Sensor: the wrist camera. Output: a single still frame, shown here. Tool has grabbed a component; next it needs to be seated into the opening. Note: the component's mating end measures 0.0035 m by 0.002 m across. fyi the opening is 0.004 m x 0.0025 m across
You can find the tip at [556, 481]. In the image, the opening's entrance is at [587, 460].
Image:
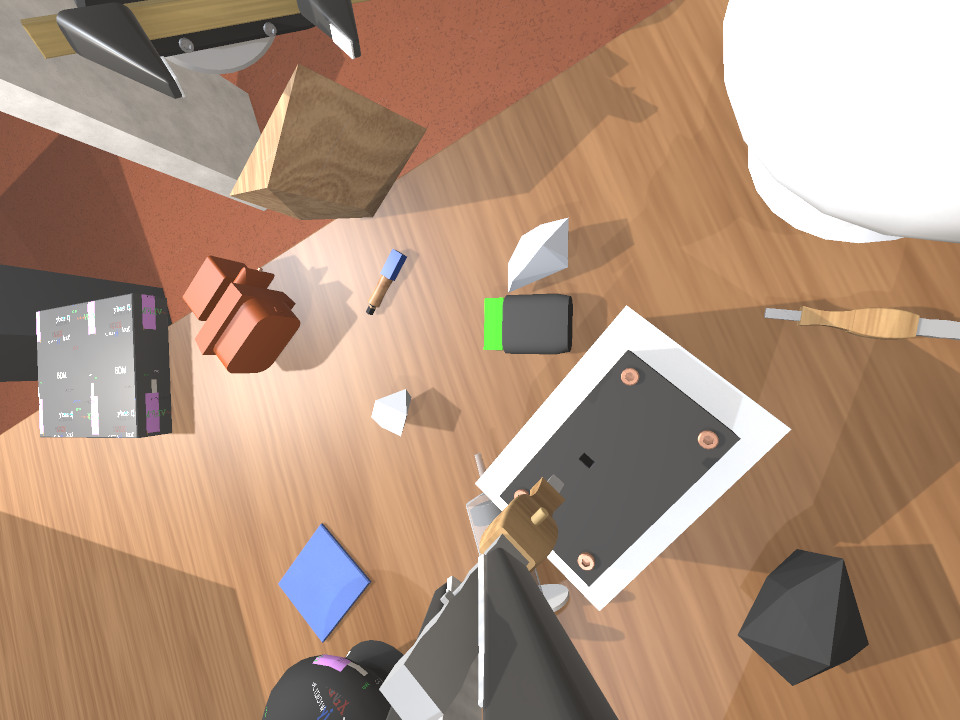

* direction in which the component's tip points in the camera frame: [0.34, -0.01, 0.94]
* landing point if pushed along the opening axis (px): [575, 459]
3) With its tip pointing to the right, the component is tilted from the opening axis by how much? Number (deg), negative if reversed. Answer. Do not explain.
-2.0
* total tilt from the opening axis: 2.2°
